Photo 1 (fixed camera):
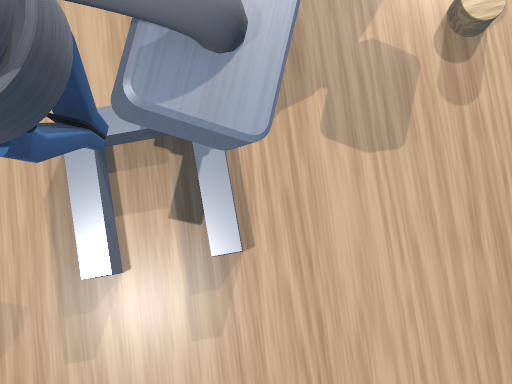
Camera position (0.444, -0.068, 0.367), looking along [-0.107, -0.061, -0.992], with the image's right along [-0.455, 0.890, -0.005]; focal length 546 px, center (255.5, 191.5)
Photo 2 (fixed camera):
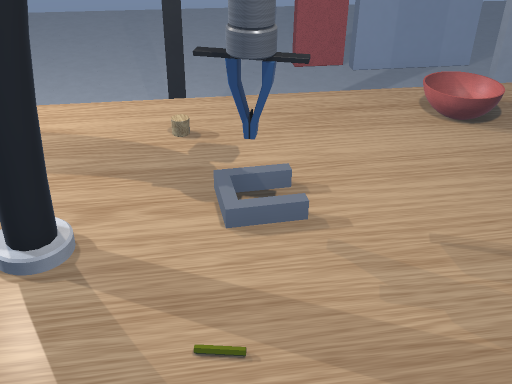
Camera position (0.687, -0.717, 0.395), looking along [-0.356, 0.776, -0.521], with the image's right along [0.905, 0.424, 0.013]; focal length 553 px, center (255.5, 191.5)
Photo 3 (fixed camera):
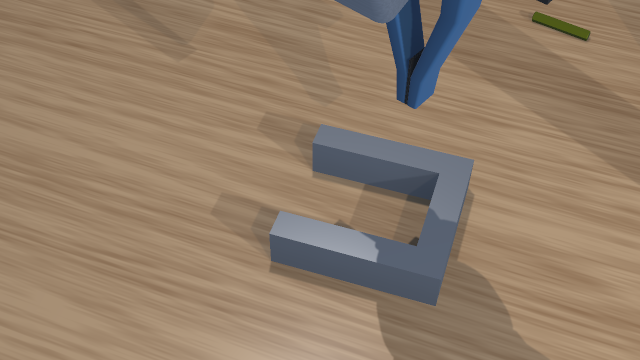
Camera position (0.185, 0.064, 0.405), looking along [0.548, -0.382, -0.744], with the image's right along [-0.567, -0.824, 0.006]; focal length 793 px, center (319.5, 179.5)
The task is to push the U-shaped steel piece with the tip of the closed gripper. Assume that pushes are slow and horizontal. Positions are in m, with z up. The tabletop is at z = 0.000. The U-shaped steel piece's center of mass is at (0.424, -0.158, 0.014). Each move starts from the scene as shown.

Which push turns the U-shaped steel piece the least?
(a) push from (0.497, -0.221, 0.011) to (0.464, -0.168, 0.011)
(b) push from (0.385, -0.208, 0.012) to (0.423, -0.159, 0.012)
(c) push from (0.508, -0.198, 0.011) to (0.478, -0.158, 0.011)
(b)

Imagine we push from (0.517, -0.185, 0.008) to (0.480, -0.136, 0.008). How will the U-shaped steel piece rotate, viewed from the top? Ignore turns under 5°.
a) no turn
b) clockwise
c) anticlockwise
c

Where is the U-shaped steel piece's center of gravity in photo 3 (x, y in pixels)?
(389, 213)

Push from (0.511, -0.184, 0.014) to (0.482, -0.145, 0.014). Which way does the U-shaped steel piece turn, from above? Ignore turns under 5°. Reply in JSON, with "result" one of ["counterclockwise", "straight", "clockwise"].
{"result": "counterclockwise"}

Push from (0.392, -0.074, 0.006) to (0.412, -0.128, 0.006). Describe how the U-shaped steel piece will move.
It slides along with almost no turn.

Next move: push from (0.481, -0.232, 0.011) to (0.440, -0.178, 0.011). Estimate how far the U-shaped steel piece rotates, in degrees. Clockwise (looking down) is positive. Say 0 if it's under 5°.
0
